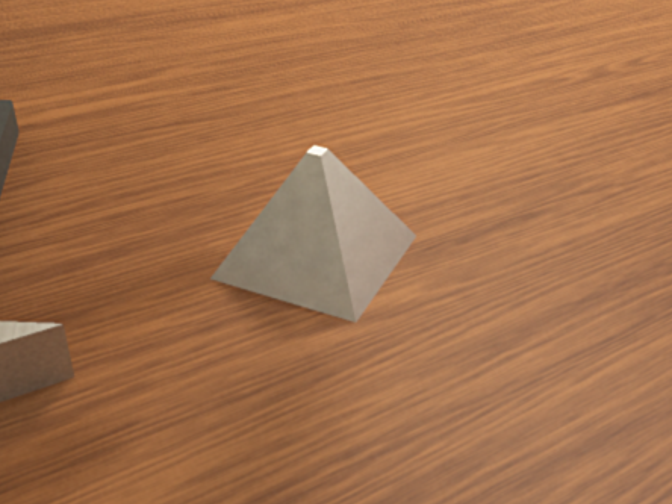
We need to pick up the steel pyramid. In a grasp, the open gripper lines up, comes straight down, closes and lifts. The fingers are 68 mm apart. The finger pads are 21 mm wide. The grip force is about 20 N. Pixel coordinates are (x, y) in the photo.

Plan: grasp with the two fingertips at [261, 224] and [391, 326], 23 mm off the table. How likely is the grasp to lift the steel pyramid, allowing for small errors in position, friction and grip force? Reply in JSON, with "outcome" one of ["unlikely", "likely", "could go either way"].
{"outcome": "unlikely"}
